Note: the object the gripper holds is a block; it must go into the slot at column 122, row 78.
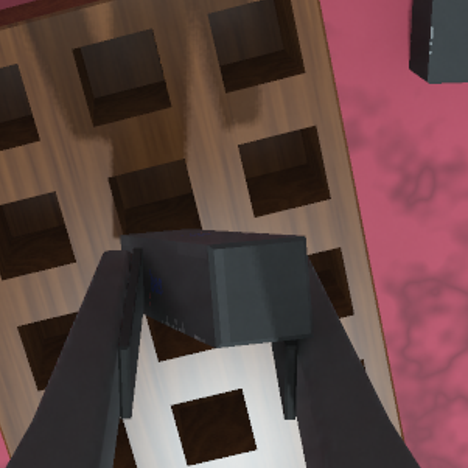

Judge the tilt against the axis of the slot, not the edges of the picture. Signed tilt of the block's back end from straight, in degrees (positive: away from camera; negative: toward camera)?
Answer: -18°
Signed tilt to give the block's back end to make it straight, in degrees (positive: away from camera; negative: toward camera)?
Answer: +18°
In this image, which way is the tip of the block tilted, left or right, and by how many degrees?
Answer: Left, 12 degrees
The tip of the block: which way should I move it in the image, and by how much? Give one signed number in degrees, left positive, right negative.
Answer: -12°
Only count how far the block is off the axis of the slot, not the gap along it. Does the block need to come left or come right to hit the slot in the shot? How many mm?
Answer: Left, 2.5 mm
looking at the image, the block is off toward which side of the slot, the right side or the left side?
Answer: the right side
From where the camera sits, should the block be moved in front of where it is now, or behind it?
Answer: in front
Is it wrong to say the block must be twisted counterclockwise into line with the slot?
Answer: No
